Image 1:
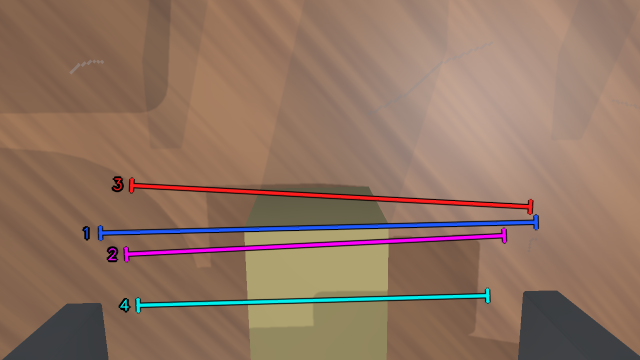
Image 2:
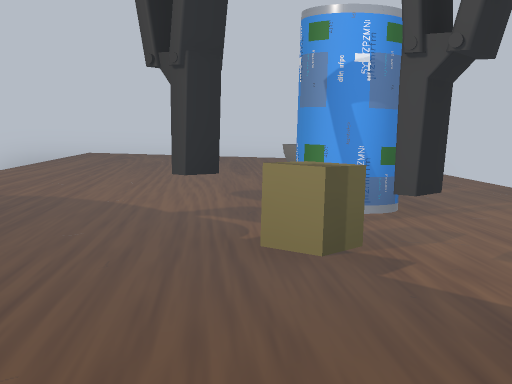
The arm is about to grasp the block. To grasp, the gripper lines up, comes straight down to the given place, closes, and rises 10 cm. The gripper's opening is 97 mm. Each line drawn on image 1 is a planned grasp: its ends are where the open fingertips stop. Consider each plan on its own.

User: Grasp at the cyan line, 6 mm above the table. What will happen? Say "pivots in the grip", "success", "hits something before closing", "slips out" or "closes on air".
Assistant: success

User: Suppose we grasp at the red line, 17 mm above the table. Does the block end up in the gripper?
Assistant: Yes
